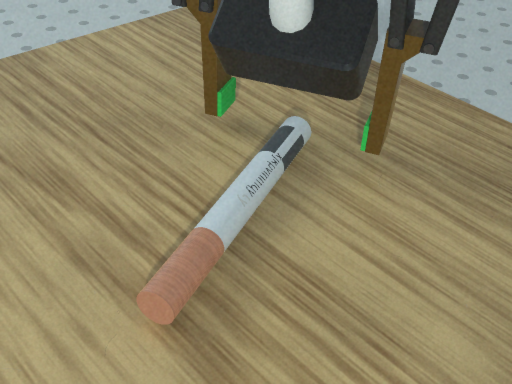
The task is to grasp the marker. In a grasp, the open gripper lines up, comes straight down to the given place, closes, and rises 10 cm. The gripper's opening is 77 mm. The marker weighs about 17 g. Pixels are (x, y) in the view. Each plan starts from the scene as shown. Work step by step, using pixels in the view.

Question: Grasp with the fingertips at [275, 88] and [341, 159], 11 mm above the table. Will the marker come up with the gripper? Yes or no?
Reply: Way in: clear.
The fingers overlap it by 5 mm from their tips.
They meet a corner or a slope.
That's too steep for friction to hold.
Answer: No

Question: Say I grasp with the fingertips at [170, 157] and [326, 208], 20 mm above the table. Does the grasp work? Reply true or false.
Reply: Way in: clear.
Between the pads: nothing. They close 4 mm short of it.
Answer: false

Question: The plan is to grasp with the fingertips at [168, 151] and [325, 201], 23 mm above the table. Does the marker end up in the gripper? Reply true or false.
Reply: Way in: clear.
Between the pads: nothing. They close 7 mm short of it.
Answer: false
